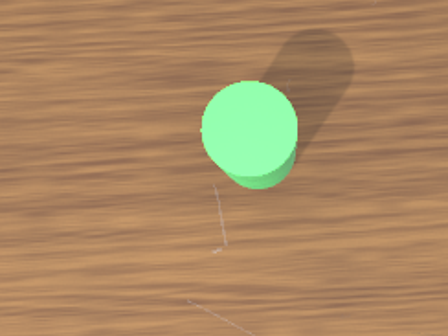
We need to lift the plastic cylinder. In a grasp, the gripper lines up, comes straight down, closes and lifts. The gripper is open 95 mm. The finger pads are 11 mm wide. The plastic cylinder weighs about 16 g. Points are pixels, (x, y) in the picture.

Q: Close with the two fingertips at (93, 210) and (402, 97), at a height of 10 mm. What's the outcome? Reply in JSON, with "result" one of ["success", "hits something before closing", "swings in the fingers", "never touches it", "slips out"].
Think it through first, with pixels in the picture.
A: Way in: clear.
The fingers overlap it by 34 mm from their tips.
Width at the pads: 22 mm
Once gripped, the pads press on it head-on.
Weight: about 16 g
Center of mass: (254, 141), 1 mm horizontally from the middle of where it's gripped
The pads can hold that.
Answer: {"result": "success"}
